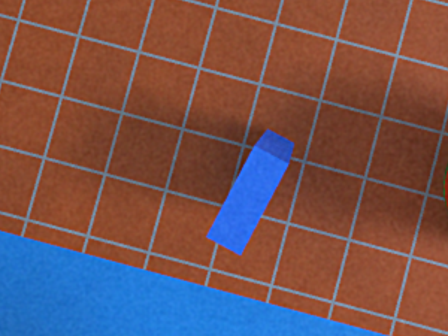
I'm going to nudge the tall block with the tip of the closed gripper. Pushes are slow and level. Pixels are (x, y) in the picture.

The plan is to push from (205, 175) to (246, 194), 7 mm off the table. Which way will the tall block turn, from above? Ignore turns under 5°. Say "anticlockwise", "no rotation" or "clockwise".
anticlockwise
